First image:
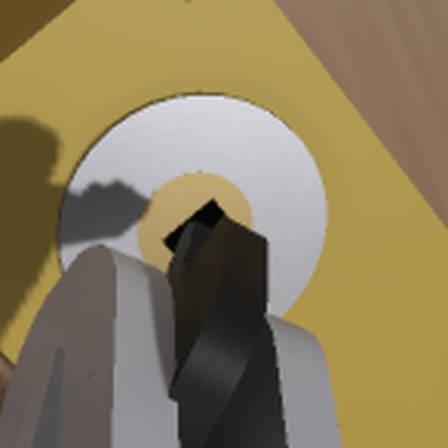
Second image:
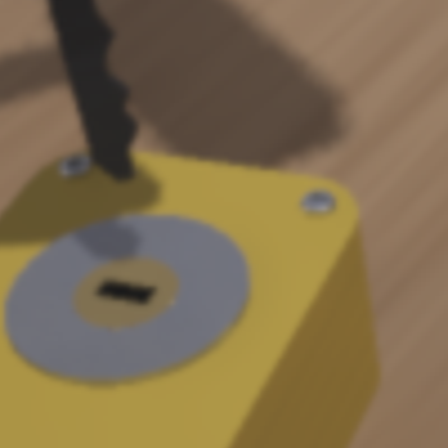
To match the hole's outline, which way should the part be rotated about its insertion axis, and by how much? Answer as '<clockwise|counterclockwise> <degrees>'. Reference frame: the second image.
clockwise 25

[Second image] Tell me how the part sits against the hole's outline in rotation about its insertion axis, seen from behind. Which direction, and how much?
Counterclockwise, 25 degrees

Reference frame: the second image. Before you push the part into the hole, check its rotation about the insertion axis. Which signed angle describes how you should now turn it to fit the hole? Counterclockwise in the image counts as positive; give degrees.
-25°

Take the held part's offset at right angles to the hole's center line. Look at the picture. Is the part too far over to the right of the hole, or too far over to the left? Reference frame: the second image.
right

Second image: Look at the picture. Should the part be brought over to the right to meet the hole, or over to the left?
left

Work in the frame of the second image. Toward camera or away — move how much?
4.1 mm toward the camera.

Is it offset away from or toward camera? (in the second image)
Away

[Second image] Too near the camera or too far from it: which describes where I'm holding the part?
Too far from it.

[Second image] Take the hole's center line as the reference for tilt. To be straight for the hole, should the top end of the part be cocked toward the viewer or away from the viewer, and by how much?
Toward the viewer, 17°

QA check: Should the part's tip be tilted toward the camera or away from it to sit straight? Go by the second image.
The tip should be tilted 17° away from the camera.

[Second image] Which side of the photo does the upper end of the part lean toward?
The left.

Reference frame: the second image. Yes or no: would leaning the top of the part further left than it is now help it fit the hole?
no

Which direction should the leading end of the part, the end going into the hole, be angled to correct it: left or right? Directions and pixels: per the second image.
left
